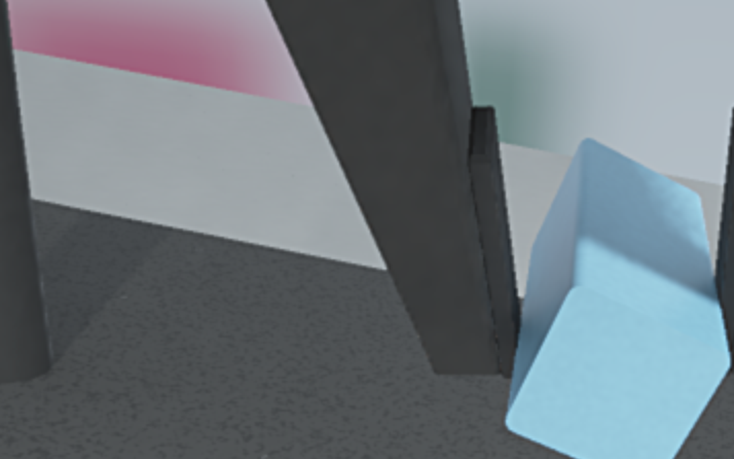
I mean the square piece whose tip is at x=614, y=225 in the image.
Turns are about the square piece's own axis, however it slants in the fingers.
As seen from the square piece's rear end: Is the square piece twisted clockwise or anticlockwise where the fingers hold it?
Clockwise
